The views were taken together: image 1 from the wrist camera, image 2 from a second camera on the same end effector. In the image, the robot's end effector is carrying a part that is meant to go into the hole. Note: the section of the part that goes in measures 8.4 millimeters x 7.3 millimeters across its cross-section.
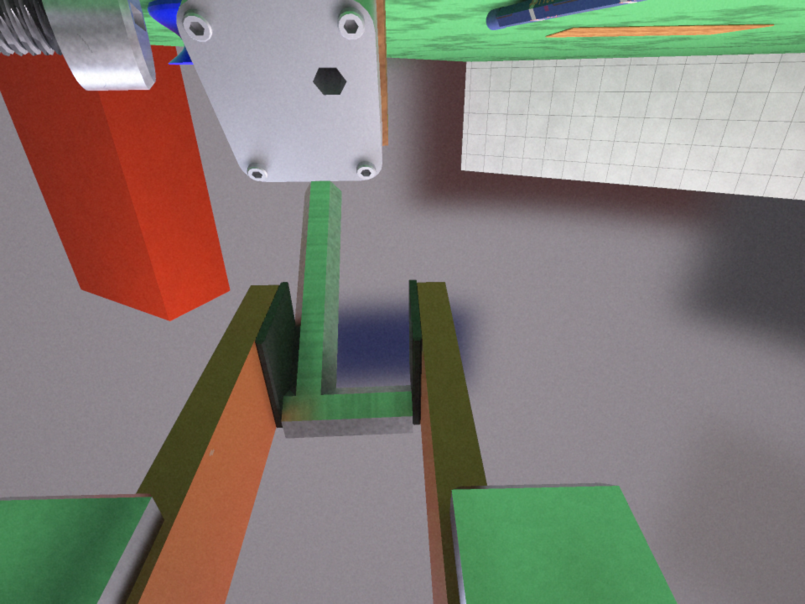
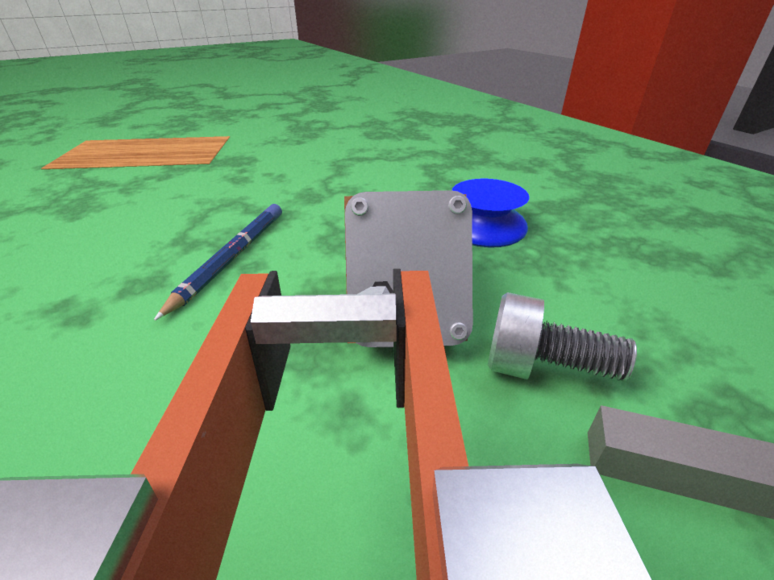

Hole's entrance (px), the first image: [329, 81]
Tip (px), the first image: [323, 190]
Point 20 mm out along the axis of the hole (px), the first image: [325, 133]
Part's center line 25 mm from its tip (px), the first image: [318, 286]
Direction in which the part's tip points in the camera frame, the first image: [-0.04, -0.89, 0.45]
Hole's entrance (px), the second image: [381, 291]
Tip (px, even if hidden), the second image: [378, 299]
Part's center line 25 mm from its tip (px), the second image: [375, 305]
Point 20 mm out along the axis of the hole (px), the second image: [381, 295]
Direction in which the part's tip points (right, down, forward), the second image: [0.01, -0.03, 1.00]
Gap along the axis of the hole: 38 mm
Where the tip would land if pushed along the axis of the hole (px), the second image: [379, 291]
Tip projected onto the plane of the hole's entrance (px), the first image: [332, 82]
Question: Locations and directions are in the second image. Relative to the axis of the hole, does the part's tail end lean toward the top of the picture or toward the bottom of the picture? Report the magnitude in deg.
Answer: Up, 1.2°
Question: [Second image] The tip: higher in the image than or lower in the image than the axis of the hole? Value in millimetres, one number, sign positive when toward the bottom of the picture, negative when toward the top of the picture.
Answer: 0
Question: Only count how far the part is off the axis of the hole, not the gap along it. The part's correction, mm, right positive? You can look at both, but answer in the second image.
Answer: 1 mm
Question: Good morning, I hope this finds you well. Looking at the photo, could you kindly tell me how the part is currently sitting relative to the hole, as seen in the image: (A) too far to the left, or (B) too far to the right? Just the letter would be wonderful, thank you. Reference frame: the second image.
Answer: A
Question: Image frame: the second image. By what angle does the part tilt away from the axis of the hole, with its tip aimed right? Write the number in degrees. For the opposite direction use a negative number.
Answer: 1.2
